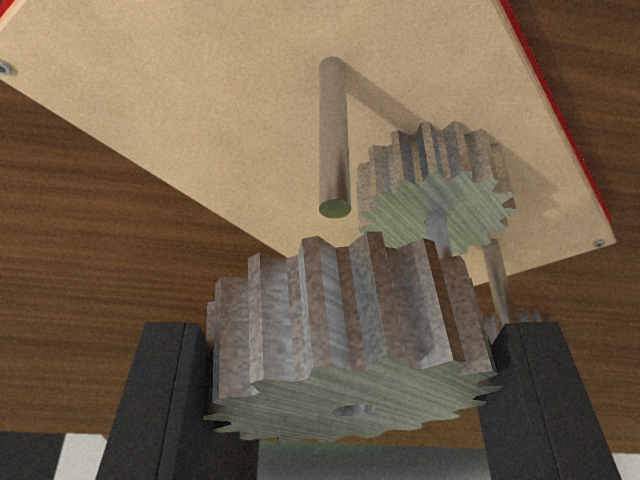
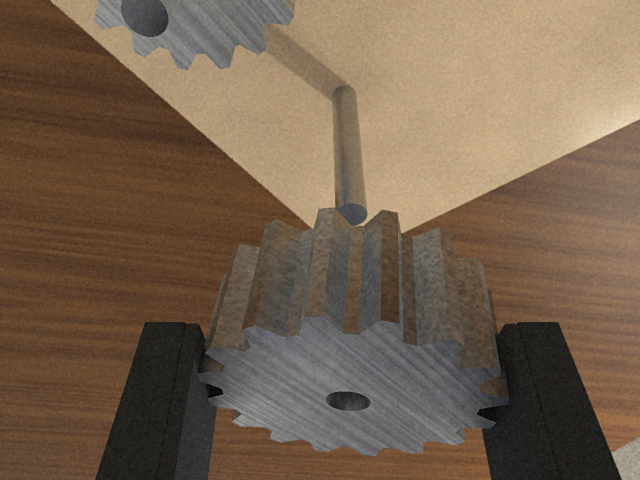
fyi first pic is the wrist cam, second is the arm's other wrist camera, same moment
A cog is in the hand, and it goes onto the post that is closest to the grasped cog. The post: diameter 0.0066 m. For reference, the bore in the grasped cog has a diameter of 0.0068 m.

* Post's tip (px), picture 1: (335, 209)
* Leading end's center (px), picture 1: (340, 304)
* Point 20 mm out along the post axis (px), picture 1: (336, 298)
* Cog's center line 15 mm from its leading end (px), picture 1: (350, 389)
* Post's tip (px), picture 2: (351, 214)
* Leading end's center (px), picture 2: (353, 301)
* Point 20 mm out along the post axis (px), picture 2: (356, 295)
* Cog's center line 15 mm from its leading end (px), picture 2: (348, 380)
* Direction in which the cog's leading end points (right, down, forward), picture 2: [0.09, -0.74, 0.67]
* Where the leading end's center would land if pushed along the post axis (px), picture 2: (348, 215)
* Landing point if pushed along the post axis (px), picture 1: (337, 208)
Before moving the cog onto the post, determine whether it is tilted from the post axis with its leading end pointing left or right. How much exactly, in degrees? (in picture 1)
Left, 5°
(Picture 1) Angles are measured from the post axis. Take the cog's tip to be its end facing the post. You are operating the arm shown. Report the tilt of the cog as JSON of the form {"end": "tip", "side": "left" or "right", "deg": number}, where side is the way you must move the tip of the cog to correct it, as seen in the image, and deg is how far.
{"end": "tip", "side": "right", "deg": 5}
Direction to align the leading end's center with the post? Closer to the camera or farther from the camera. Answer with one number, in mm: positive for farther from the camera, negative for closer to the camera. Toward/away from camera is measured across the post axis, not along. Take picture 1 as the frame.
0
